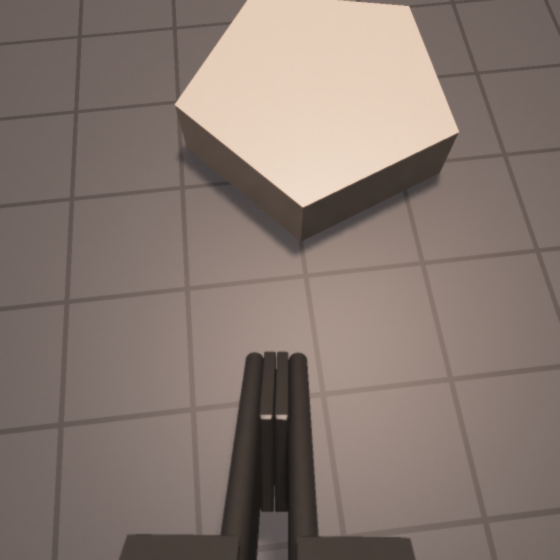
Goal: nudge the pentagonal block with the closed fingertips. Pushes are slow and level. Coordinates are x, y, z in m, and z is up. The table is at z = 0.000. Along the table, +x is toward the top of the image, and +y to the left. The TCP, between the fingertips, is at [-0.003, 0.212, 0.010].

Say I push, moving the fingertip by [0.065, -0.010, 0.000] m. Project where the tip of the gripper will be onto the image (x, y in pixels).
[314, 150]

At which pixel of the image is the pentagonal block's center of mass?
[317, 105]

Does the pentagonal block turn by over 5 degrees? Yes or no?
No
